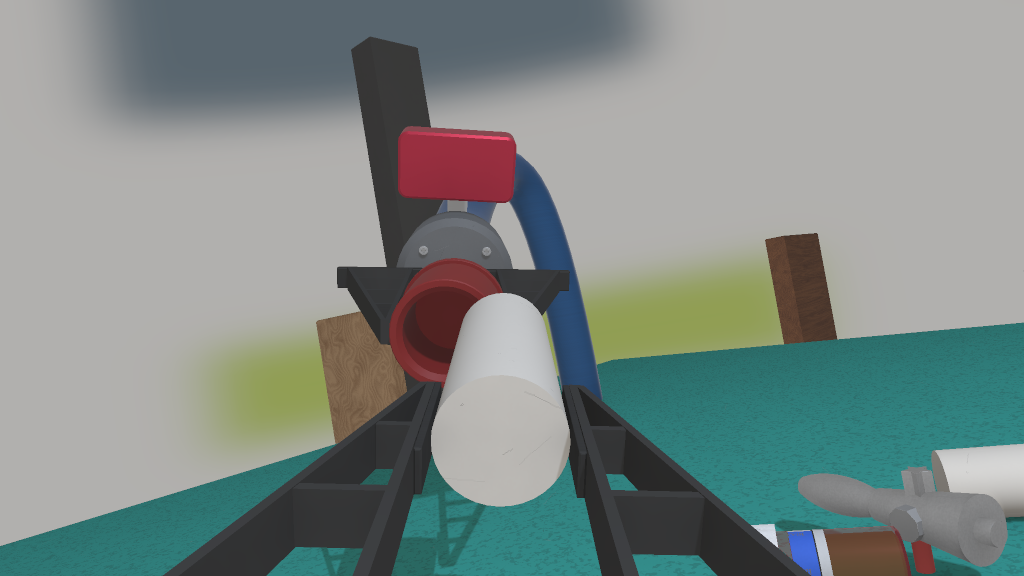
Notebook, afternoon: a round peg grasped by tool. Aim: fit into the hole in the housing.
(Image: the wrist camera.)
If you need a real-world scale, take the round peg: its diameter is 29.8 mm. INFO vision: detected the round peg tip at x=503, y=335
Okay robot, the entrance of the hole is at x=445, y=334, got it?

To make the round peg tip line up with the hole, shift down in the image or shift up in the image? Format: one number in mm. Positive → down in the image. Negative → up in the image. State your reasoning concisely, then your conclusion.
Tip at x=503, y=335, hole at x=445, y=334
Gap along the axis ≈ 3.1 mm
Pushed straight in, it lands at x=503, y=333
Its miss has a component of 1.7 px up in the image
Scale that way ≈ 2.77 px/mm
Offset = 1.7 / 2.77 = 0.6 mm
Answer: +0.6
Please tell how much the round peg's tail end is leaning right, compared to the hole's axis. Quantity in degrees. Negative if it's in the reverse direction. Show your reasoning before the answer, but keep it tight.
Tip at x=503, y=335
50 mm back along its center line: x=502, y=381
If it were straight, that would be at x=502, y=381
The difference has a component of 0.0 px right
At about 3.67 px/mm, that's 0.0 / 3.67 = 0.0 mm
Its tail end leans asin(0.0 / 50) = 0° that way
Answer: 0
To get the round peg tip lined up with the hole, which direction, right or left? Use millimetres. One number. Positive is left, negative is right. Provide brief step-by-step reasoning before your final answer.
Tip at x=503, y=335, hole at x=445, y=334
Gap along the axis ≈ 3.1 mm
Pushed straight in, it lands at x=503, y=333
Its miss has a component of 58.4 px right
Scale that way ≈ 2.85 px/mm
Offset = 58.4 / 2.85 = 20.5 mm
Answer: +20.5
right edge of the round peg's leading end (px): x=546, y=335
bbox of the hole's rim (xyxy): [401, 292, 488, 376]
